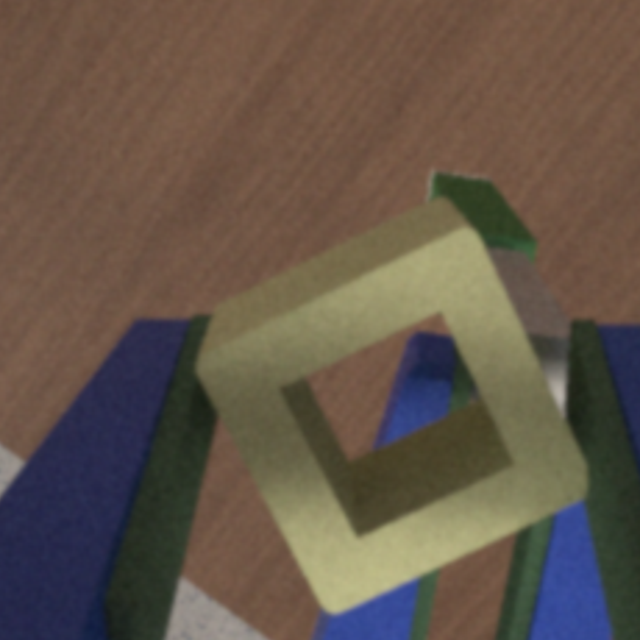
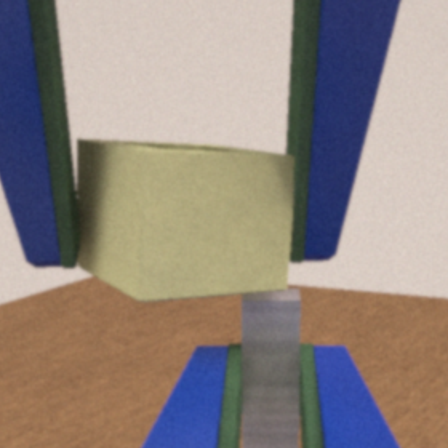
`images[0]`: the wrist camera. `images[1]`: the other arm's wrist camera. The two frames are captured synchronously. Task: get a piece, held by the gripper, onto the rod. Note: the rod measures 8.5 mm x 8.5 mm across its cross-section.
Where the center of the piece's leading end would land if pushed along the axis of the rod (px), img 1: (384, 359)
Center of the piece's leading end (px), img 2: (179, 278)
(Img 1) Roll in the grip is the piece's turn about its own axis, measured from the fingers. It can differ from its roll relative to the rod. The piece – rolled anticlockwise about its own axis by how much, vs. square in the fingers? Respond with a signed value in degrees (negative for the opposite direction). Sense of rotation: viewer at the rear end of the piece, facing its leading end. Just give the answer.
+26
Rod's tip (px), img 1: (528, 378)
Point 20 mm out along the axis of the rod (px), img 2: (271, 155)
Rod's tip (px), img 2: (270, 294)
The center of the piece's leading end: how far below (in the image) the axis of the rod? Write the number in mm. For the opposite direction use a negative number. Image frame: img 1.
-1.7
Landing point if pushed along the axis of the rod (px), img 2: (180, 294)
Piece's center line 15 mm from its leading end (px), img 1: (394, 413)
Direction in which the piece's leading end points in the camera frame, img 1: [-0.03, -0.23, 0.97]
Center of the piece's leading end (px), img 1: (383, 365)
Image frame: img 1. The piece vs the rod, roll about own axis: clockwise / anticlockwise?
Anticlockwise
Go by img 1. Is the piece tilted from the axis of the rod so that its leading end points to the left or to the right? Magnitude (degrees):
Left, 4°
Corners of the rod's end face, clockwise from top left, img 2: (243, 288), (298, 288), (300, 301), (241, 301)
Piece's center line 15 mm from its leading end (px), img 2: (183, 174)
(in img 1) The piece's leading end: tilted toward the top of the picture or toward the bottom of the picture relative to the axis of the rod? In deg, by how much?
Up, 1°
